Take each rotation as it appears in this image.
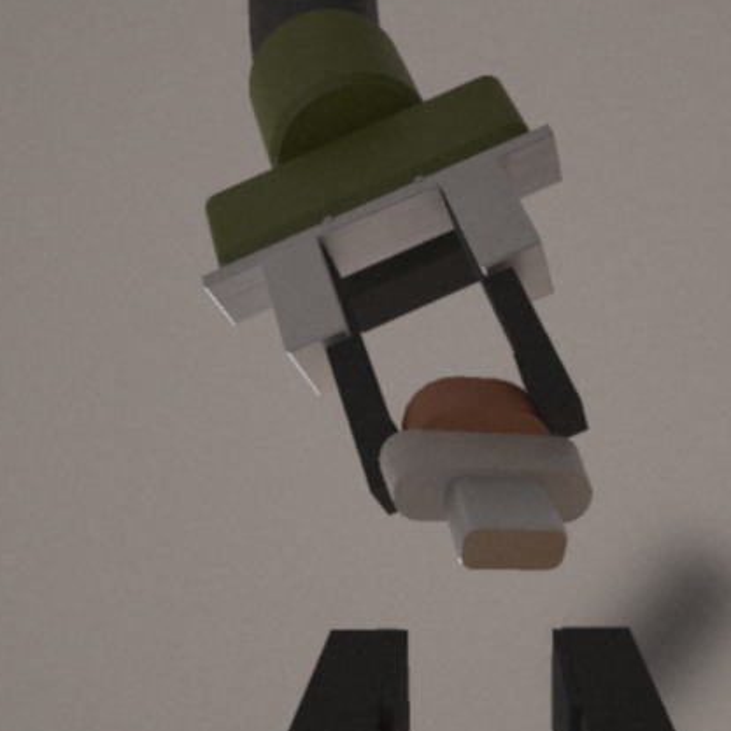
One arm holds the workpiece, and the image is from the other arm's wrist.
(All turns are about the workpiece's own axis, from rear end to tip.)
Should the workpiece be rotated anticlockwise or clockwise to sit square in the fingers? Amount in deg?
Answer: anticlockwise, 29.1 deg
